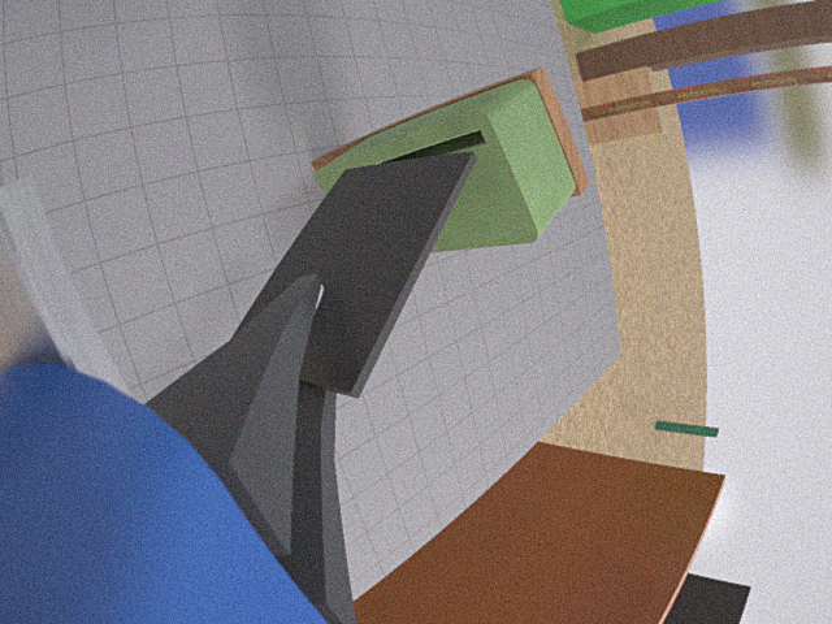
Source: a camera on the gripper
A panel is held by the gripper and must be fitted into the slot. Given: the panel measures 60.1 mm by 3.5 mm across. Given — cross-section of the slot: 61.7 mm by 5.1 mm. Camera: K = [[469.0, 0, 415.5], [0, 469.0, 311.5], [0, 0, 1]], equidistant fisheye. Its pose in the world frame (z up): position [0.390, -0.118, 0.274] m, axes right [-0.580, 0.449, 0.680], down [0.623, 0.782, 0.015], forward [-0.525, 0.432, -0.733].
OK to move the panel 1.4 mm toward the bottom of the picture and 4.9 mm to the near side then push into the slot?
No. That move goes the wrong way. Swing the panel's tail end 16° toward the top of the picture, pivoting on its tip. Twist it 11° counterclockwise, as seen from its tail end. Move the panel 1.4 mm toward the bottom of the picture and 4.9 mm to the far side. Then push it straight in.
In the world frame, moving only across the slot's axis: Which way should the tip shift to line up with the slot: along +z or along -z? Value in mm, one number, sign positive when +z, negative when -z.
-4.4
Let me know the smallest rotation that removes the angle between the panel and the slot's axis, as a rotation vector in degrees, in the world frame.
[0, 5, -15]
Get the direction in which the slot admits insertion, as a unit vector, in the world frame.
[-1.00, 0.00, 0.00]
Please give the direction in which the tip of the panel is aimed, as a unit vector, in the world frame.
[-0.96, -0.26, -0.09]
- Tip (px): (405, 163)
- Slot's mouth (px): (423, 154)
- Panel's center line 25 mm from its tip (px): (377, 207)
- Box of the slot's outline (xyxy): [374, 130, 484, 174]
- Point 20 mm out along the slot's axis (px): (394, 175)
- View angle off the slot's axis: 45°
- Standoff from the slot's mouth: 15.9 mm
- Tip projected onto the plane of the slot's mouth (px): (428, 146)
